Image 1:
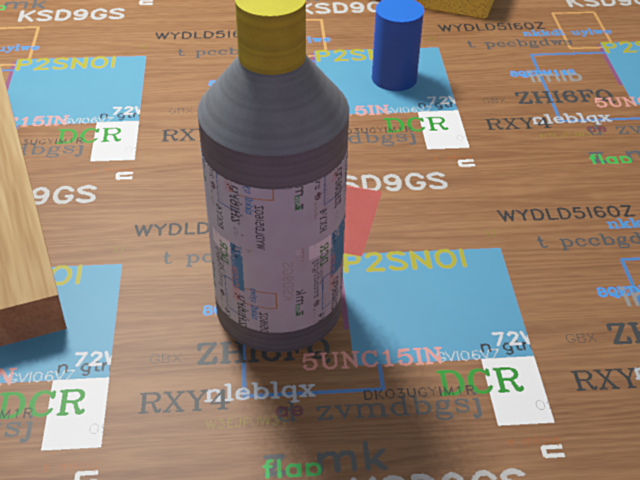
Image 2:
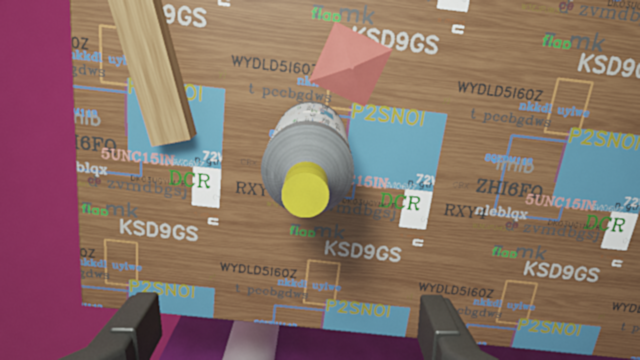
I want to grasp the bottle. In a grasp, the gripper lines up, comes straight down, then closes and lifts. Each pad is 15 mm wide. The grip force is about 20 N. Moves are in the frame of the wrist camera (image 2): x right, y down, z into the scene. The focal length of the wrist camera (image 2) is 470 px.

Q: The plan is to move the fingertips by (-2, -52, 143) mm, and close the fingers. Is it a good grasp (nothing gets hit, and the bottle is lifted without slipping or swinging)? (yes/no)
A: yes

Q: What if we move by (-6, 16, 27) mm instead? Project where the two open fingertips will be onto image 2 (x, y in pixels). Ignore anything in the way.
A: (170, 333) and (390, 334)

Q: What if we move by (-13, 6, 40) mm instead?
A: (162, 302) and (369, 304)

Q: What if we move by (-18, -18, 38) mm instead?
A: (149, 247) and (358, 249)

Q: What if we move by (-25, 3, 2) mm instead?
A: (92, 322) and (346, 324)

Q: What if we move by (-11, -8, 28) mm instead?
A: (157, 274) and (376, 276)

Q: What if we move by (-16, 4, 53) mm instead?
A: (165, 291) and (360, 292)

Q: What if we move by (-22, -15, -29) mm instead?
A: (49, 292) and (362, 294)

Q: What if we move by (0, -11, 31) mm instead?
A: (186, 266) and (402, 267)
